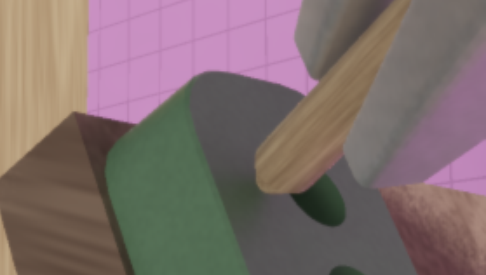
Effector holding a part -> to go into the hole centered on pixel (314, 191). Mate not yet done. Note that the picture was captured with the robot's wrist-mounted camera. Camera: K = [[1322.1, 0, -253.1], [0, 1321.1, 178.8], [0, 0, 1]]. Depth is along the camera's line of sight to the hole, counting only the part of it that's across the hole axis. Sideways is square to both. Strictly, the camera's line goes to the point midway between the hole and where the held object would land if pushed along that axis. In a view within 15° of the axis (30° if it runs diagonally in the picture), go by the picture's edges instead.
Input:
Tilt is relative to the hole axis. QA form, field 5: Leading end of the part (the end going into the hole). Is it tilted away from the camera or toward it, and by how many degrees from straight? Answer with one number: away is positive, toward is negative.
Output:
21°
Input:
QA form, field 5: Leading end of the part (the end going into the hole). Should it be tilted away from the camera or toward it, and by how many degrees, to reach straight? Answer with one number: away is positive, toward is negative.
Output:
-21°
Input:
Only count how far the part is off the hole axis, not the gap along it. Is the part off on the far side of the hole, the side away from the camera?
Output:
No
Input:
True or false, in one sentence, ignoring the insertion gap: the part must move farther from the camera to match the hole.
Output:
True, it must move farther from the camera.
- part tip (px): (268, 182)
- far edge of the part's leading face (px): (276, 176)
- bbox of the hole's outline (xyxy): [282, 157, 345, 226]
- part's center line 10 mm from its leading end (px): (325, 125)
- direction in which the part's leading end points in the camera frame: [-0.11, 0.46, 0.88]
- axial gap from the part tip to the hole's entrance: 0.5 mm
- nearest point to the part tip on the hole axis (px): (319, 188)
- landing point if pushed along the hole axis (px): (263, 186)
